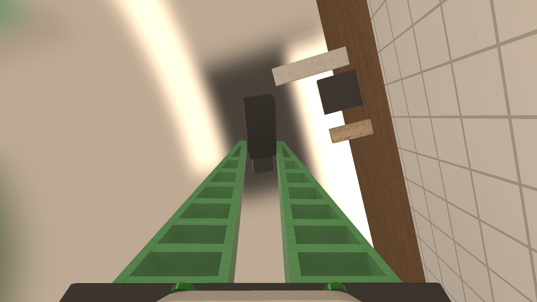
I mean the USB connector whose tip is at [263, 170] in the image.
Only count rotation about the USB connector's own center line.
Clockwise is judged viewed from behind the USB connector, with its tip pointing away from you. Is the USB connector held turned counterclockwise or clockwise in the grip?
Counterclockwise
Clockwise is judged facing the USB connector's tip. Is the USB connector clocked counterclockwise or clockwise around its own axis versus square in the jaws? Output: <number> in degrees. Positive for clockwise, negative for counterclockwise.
13.3
